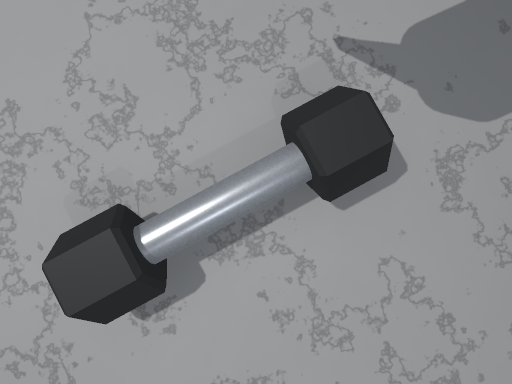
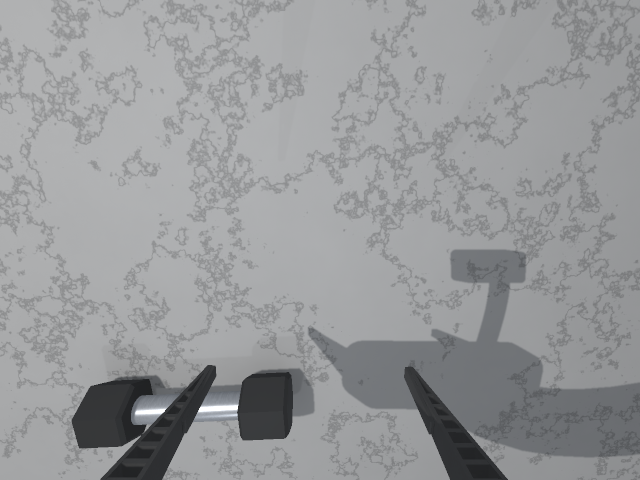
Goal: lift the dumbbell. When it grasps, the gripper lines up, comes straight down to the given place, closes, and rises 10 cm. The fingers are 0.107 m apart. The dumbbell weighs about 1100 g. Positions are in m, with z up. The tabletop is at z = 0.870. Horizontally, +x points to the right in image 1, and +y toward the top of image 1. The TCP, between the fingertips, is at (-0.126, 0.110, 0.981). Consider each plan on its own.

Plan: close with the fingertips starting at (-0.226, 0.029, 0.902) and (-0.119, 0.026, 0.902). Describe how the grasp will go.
A finger hits the dumbbell on the way in.

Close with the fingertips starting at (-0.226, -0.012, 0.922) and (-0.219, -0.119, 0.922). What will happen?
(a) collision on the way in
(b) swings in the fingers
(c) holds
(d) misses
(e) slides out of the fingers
d

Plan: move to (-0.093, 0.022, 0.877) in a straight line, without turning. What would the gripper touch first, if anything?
The dumbbell
